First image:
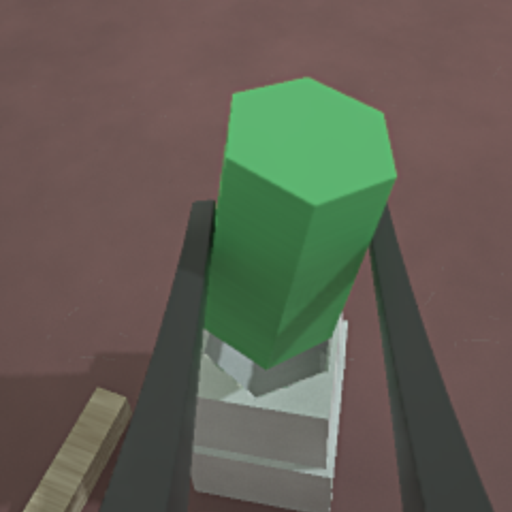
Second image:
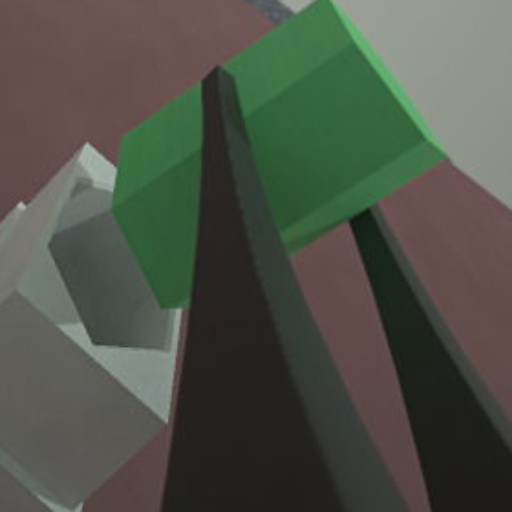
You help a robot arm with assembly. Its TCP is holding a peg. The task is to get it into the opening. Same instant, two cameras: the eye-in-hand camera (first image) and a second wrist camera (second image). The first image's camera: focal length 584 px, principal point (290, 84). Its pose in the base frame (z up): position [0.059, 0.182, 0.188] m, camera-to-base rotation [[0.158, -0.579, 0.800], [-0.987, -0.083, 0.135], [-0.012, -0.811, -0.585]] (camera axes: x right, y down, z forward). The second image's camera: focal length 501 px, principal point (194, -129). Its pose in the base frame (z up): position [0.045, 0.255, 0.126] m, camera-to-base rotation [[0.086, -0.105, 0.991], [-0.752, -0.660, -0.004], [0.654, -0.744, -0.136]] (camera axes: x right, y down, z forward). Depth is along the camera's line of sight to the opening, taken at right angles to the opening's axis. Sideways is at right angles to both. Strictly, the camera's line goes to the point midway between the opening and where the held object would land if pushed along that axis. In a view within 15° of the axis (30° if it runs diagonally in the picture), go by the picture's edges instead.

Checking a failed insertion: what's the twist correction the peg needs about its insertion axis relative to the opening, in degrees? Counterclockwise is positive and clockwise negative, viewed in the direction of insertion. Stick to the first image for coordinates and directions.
-10°

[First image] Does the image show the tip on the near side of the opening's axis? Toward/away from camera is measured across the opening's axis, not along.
yes

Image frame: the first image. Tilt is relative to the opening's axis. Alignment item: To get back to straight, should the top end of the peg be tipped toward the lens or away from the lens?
The top end should be tipped 2° away from the lens.

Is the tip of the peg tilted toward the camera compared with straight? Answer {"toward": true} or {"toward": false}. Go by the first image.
{"toward": false}
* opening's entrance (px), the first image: (270, 327)
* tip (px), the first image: (267, 298)
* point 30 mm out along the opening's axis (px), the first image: (266, 264)
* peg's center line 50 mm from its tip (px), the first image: (300, 175)
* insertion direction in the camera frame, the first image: [0.01, 0.81, 0.58]
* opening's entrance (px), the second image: (119, 256)
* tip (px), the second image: (164, 217)
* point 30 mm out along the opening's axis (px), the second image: (198, 176)
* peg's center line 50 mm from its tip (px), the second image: (335, 102)
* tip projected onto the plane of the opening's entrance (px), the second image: (118, 264)
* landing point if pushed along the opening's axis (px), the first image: (269, 333)
